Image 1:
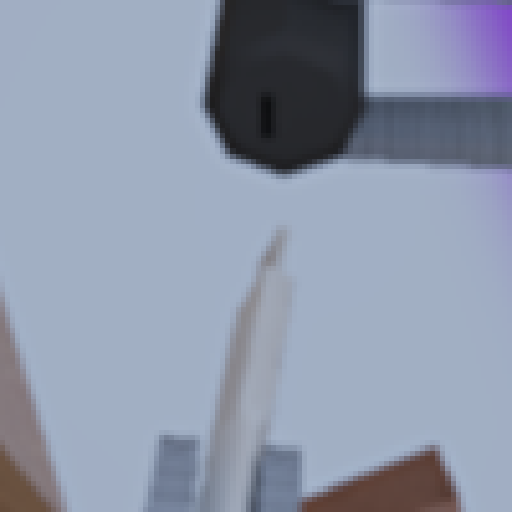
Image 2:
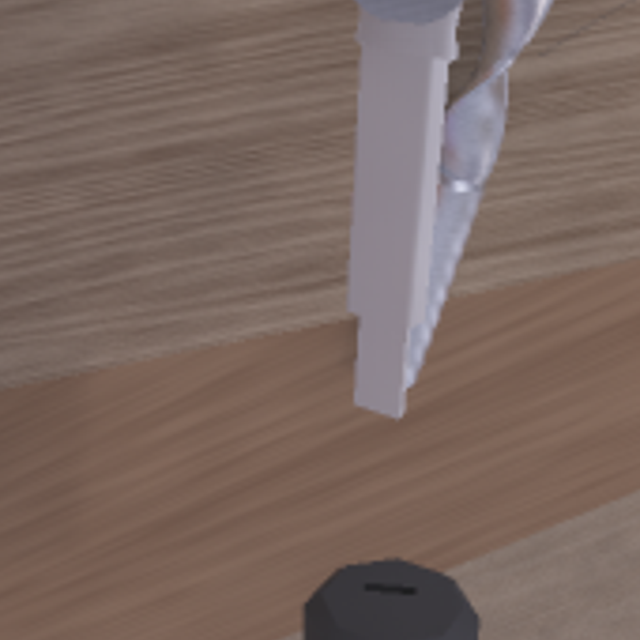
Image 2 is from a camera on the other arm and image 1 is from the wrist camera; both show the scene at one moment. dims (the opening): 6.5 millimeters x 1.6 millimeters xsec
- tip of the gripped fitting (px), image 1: (275, 243)
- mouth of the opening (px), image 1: (267, 116)
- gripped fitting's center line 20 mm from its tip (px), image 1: (256, 343)
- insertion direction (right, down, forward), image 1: [0.03, -0.53, 0.85]
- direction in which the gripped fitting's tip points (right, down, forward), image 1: [0.08, -0.52, 0.85]
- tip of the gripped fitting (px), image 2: (378, 410)
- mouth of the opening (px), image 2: (389, 589)
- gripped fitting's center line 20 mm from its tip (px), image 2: (391, 232)
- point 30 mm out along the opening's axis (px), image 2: (408, 372)
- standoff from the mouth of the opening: 26.1 mm
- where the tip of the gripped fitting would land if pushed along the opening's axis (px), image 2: (365, 597)
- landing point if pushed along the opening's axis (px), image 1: (283, 136)

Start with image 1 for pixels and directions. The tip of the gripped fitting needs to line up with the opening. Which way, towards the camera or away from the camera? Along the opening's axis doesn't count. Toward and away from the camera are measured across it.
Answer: towards

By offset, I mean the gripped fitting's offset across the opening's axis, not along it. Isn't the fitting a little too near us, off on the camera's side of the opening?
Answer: No

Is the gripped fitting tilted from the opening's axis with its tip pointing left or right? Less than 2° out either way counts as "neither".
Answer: right

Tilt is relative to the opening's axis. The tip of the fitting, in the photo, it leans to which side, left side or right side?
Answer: right

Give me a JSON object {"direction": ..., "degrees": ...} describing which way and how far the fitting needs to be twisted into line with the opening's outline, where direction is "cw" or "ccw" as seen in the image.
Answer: {"direction": "ccw", "degrees": 28}
